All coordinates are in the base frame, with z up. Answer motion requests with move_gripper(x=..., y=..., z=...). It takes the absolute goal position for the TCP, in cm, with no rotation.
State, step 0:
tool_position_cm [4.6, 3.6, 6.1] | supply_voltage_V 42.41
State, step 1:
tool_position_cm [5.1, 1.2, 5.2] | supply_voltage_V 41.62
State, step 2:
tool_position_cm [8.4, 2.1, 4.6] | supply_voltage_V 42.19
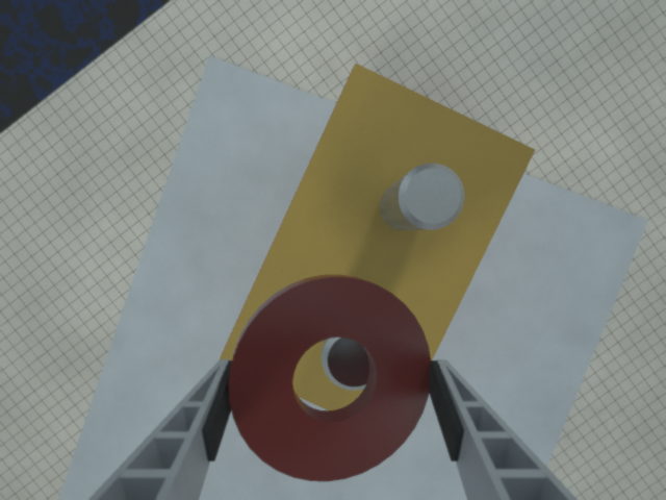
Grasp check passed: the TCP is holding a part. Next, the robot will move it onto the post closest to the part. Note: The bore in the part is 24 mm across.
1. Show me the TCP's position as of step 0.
[4.6, 3.6, 6.1]
